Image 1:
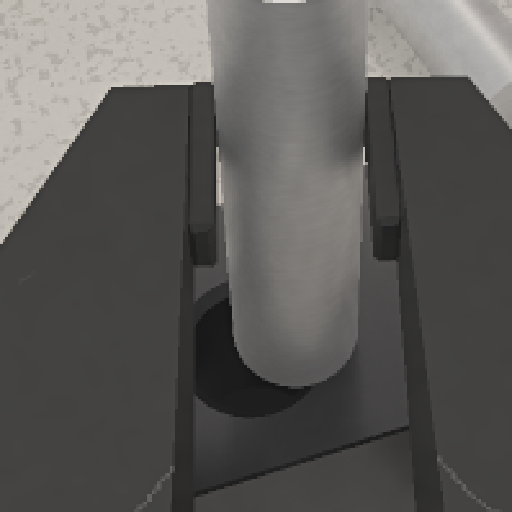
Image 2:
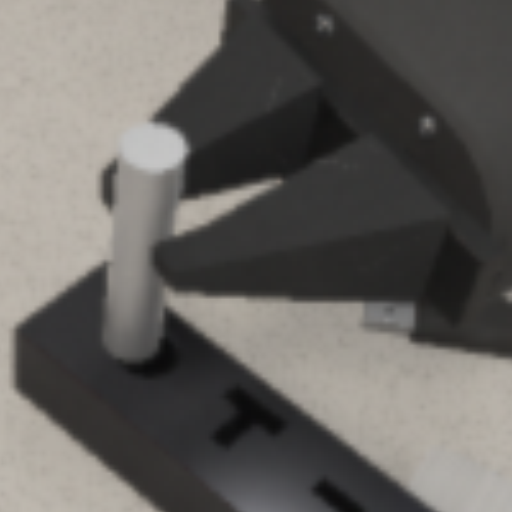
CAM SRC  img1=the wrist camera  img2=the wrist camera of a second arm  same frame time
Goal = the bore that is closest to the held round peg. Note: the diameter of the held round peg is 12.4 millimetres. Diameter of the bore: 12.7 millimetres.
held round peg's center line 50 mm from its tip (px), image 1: (287, 1)
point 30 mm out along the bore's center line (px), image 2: (159, 258)
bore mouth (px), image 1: (251, 344)
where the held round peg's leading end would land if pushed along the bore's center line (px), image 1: (295, 328)

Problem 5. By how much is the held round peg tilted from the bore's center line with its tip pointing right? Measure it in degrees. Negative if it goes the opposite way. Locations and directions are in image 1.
0

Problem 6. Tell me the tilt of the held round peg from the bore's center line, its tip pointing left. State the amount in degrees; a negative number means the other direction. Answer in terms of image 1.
0
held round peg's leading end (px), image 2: (131, 338)
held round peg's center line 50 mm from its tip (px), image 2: (149, 174)
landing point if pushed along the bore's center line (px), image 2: (131, 339)
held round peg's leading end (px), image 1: (295, 327)
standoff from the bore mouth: 0.2 mm
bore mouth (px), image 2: (147, 350)

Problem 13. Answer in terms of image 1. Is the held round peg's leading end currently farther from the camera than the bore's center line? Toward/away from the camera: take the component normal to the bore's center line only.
yes

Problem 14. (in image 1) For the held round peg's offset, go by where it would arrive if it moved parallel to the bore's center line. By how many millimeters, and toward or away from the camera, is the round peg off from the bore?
1.5 mm away from the camera.
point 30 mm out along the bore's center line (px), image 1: (239, 171)
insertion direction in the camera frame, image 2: [-0.07, 0.61, 0.79]

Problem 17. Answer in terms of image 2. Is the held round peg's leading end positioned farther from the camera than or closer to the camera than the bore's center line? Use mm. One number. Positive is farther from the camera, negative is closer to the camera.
2.6
